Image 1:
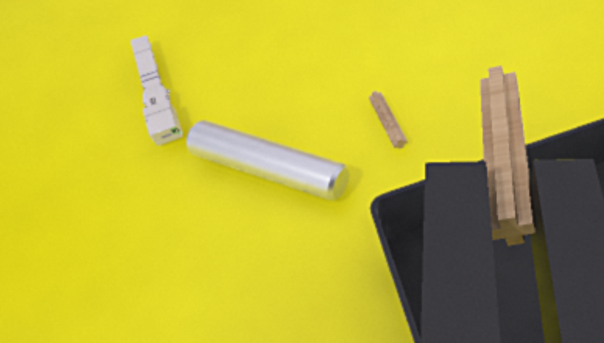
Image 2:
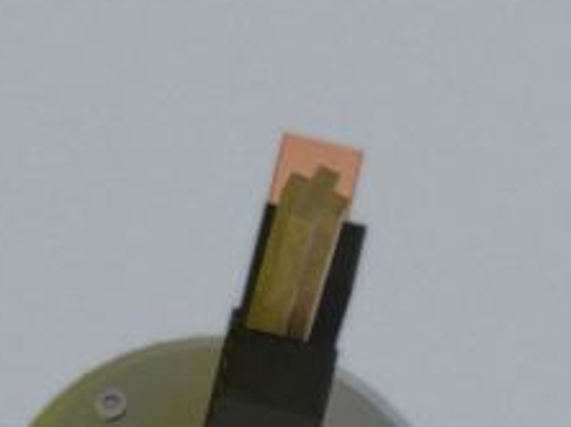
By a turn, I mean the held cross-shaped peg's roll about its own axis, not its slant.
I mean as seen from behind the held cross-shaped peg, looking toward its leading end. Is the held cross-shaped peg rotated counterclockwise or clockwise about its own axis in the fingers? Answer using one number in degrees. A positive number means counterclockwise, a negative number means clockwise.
+15

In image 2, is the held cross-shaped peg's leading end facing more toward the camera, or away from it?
Toward
